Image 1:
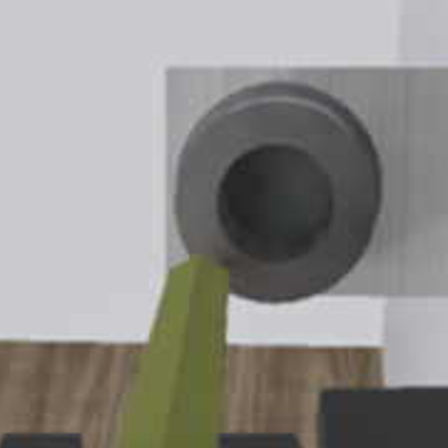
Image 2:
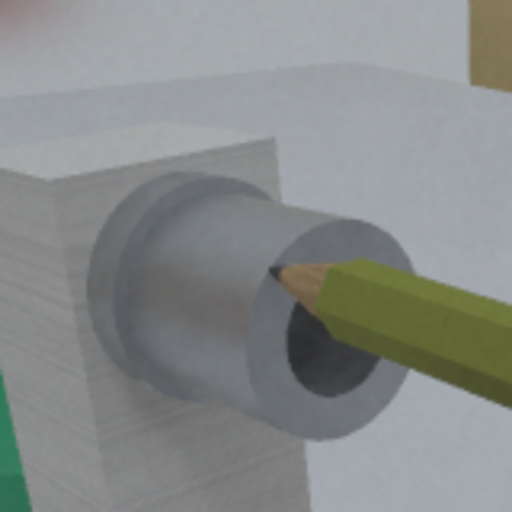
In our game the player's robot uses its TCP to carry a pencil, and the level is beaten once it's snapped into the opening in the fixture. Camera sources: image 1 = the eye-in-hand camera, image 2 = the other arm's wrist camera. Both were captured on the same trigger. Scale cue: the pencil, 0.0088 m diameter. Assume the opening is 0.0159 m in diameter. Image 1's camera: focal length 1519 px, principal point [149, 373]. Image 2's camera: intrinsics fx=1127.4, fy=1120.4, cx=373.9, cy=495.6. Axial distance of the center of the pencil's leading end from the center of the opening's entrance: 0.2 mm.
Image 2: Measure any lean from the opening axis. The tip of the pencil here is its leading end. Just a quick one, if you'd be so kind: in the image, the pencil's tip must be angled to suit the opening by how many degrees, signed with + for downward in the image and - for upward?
+2°

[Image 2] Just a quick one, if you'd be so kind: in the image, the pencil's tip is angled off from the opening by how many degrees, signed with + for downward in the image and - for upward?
-2°

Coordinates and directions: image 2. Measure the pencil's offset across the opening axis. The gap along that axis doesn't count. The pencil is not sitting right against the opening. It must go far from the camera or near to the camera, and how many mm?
Far from the camera, by 12.5 mm.
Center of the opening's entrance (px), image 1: [275, 204]
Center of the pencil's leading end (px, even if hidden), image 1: [201, 270]
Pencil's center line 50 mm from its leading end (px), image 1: [188, 347]
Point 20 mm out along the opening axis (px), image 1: [272, 219]
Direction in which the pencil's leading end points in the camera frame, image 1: [0.06, -0.23, 0.97]
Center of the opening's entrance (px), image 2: [339, 333]
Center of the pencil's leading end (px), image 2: [271, 270]
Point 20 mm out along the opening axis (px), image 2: [455, 371]
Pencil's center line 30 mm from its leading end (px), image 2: [455, 336]
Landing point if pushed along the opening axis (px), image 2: [270, 270]
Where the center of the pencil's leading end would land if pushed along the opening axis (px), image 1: [201, 270]

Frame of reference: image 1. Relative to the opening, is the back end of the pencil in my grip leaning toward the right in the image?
Yes

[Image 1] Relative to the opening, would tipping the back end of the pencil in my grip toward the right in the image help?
No
